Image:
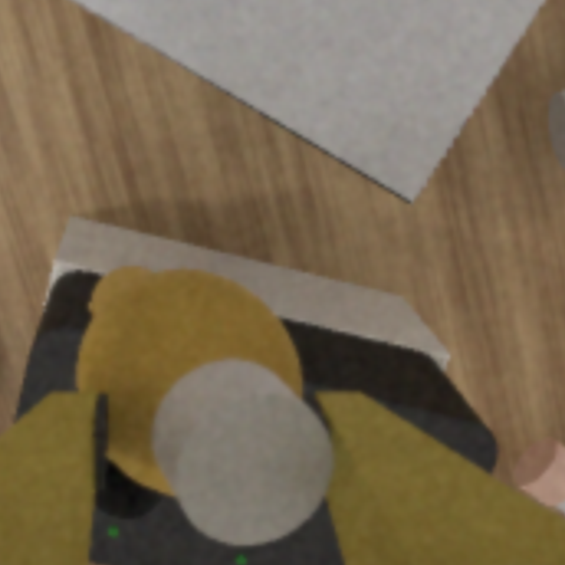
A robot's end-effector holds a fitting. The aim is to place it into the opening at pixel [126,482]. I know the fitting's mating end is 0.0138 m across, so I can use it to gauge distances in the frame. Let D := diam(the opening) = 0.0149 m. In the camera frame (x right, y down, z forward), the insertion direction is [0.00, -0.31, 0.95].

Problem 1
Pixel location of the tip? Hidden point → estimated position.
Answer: (129,303)
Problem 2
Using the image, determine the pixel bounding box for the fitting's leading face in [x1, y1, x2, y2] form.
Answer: [92, 266, 166, 339]
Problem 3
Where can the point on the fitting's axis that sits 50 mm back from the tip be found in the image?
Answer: (203,401)
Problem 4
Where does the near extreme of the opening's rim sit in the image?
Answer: (128,444)
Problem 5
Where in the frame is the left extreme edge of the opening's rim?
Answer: (85,480)
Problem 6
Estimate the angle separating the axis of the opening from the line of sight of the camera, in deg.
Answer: 24°
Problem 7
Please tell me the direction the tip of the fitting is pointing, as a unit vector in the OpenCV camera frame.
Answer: [-0.21, -0.31, 0.93]
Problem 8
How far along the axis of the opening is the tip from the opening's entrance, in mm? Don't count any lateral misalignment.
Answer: 2 mm
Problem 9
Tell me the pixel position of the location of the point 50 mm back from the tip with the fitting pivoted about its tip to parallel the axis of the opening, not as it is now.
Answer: (123,401)
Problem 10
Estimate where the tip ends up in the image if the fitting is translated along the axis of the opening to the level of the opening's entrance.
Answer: (129,300)
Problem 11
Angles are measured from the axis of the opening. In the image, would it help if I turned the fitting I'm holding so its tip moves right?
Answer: Yes
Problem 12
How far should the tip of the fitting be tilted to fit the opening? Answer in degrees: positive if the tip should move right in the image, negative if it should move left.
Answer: +12°
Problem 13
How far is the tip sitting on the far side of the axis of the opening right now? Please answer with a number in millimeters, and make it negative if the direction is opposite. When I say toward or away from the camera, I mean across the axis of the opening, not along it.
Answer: -35
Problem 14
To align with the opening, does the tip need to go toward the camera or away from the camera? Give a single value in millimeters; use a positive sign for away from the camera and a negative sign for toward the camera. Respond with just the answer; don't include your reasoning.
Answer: +35
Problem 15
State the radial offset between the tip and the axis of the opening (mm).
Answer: 35 mm
